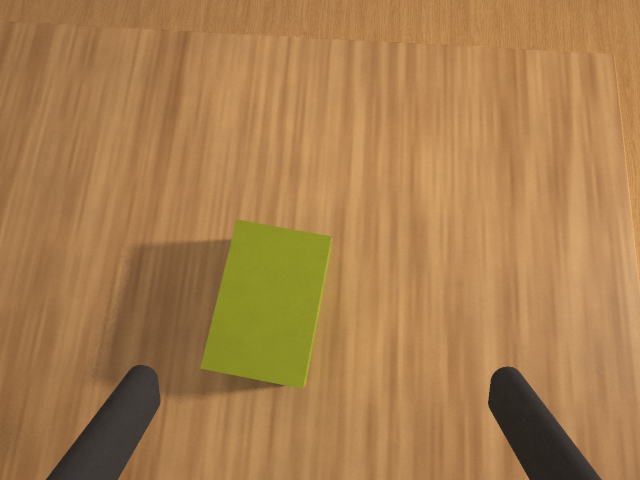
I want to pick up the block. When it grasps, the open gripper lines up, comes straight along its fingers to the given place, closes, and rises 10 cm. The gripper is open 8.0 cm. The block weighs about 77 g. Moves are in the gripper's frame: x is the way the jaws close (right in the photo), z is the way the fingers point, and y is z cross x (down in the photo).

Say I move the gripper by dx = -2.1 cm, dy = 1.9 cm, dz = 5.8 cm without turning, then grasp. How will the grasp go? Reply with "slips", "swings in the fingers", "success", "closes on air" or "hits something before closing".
closes on air
